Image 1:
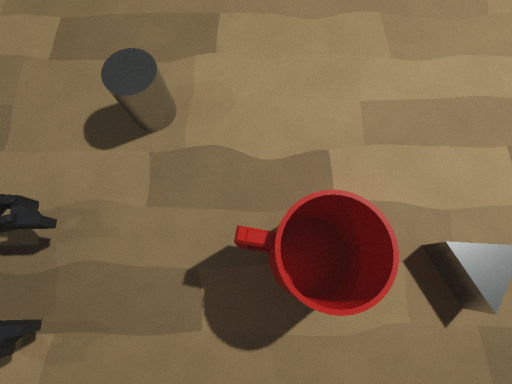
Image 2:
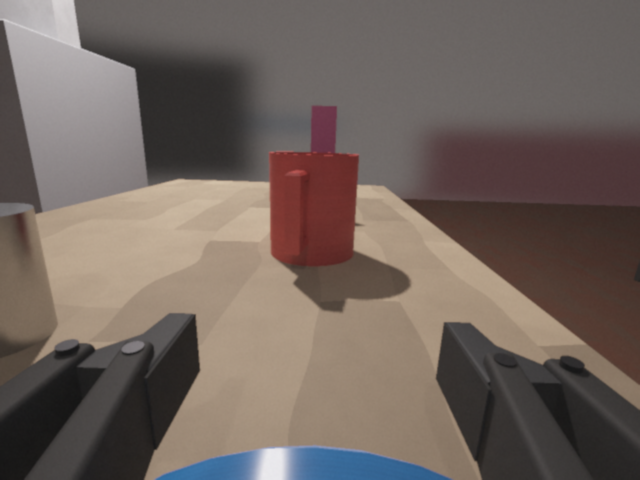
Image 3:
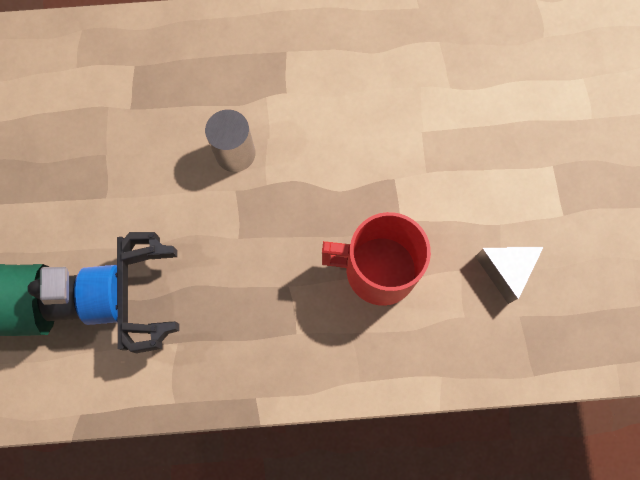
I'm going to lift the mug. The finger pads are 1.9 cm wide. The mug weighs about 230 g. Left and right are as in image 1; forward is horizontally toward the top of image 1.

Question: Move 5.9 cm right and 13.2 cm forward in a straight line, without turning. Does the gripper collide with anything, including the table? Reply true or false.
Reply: true
